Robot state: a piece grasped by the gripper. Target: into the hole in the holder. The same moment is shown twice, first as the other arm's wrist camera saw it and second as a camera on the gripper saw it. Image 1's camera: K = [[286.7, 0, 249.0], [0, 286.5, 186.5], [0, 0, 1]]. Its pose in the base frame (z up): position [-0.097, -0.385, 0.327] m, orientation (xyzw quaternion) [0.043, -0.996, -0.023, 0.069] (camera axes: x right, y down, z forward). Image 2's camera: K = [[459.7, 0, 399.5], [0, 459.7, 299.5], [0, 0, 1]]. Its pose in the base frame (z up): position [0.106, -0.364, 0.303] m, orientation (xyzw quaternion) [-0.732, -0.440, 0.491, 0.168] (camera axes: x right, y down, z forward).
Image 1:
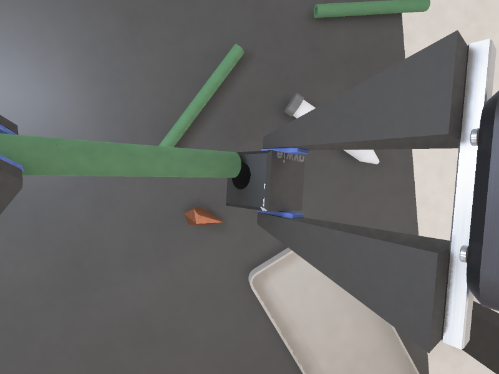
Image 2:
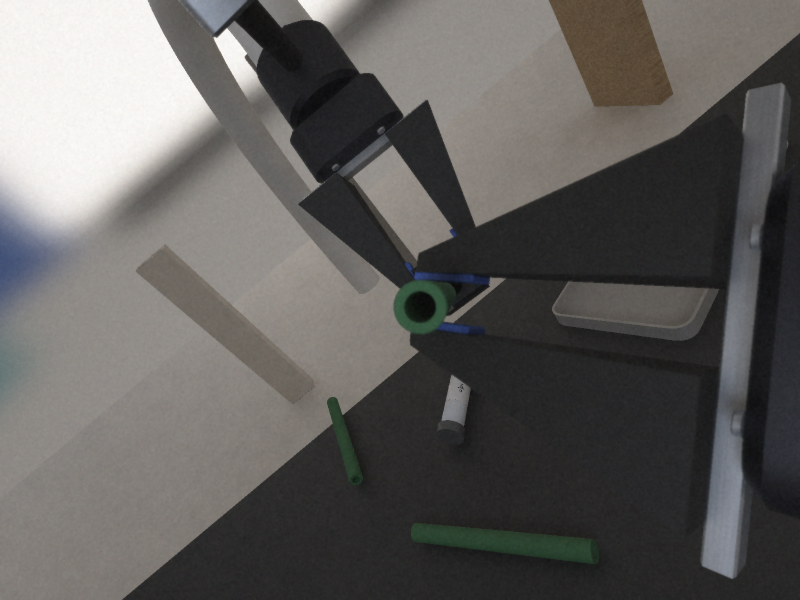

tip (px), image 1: (233, 164)
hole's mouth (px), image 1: (240, 175)
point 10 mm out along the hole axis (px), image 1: (226, 174)
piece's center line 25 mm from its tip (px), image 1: (189, 162)
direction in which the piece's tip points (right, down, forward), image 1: [0.78, -0.01, 0.62]
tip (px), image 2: (443, 294)
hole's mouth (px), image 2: (448, 284)
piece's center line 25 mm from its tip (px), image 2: (441, 295)
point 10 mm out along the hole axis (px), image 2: (446, 283)
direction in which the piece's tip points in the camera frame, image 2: [0.14, -0.03, 0.99]
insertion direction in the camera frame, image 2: [0.24, 0.02, 0.97]
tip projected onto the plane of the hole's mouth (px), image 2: (444, 294)
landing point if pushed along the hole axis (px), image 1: (237, 165)
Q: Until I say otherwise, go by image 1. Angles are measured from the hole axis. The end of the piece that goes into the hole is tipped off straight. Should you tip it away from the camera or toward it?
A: away
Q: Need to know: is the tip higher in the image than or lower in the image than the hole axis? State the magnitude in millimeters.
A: 5.2 mm higher
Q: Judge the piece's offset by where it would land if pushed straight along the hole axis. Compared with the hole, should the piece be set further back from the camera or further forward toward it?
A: Further forward
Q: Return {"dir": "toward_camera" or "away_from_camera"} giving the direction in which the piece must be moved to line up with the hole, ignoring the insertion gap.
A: {"dir": "toward_camera"}
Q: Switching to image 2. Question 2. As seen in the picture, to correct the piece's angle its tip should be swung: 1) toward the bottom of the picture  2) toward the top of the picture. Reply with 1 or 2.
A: 1
